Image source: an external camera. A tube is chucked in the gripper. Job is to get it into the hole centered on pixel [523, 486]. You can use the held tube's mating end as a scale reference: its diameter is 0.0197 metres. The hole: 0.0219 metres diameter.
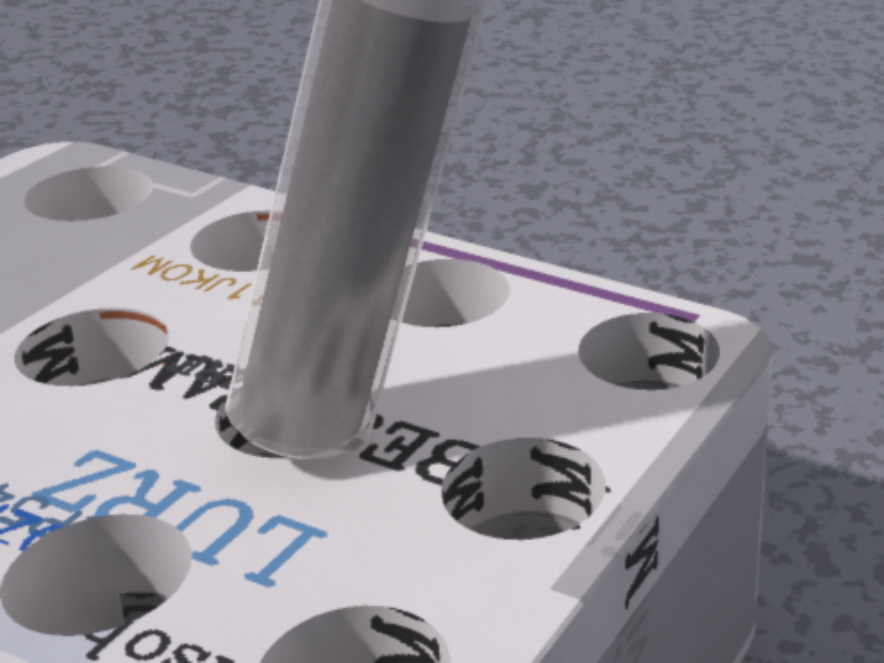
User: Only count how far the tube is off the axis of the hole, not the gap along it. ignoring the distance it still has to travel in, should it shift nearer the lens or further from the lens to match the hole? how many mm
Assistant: nearer the lens, 14 mm

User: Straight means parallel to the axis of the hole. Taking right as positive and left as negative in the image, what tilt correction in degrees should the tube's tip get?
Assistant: 16.6°

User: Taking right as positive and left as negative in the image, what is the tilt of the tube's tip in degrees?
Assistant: -16.6°

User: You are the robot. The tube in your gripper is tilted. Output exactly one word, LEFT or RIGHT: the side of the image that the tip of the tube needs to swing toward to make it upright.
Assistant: RIGHT

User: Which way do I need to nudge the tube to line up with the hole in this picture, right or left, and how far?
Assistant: Right, 29 mm

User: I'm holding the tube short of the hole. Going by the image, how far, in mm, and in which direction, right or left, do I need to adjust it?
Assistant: 29 mm, right

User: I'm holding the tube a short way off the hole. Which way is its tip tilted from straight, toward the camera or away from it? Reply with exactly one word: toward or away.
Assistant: toward

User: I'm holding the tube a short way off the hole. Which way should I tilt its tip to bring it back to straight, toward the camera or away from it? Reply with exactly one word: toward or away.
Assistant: away

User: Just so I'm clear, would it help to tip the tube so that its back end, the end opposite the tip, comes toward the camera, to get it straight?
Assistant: Yes
